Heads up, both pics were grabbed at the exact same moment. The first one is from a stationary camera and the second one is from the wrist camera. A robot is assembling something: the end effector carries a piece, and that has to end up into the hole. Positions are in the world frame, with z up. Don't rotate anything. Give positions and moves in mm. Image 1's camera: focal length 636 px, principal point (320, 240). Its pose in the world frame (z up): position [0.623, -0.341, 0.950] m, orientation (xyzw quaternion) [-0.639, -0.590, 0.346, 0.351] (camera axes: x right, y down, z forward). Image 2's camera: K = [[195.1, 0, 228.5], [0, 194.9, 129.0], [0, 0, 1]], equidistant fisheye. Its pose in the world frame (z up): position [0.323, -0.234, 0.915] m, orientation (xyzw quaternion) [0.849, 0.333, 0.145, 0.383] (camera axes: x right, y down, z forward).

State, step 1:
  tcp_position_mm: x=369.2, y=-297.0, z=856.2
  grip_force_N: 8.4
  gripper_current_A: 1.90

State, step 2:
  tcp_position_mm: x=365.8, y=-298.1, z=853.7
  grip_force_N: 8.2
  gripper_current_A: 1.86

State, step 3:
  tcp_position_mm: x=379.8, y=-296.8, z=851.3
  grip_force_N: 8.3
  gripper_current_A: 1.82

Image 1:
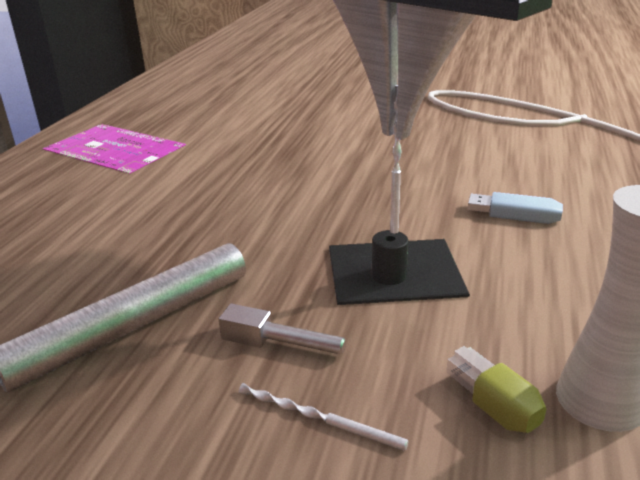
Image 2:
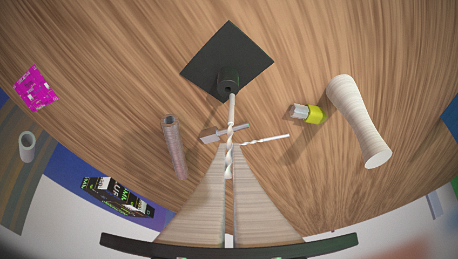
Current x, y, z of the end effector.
x=379.8, y=-296.8, z=851.3
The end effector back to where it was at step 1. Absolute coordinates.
x=369.2, y=-297.0, z=856.2
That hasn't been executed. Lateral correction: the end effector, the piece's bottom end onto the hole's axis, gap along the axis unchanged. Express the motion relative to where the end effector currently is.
x=-3.1, y=-1.2, z=0.0
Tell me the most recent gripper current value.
1.82 A
